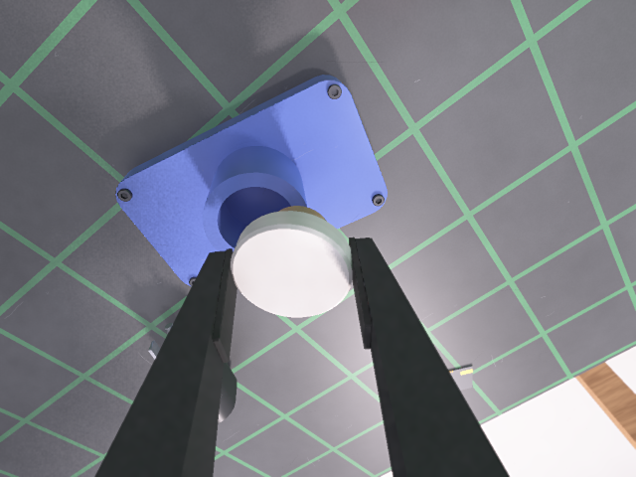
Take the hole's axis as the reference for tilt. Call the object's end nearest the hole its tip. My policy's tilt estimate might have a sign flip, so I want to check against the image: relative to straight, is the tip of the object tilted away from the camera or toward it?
The tip is tilted toward the camera.
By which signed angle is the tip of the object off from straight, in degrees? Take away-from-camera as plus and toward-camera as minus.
-5°
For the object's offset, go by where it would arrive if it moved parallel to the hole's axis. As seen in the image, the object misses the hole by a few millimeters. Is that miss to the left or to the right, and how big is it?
To the right, 14.8 mm
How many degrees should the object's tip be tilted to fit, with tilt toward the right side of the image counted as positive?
-10°
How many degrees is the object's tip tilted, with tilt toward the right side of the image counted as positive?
10°
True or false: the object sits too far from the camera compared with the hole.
True
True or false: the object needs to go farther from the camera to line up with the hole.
False
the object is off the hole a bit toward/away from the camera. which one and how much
away, 1.8 mm
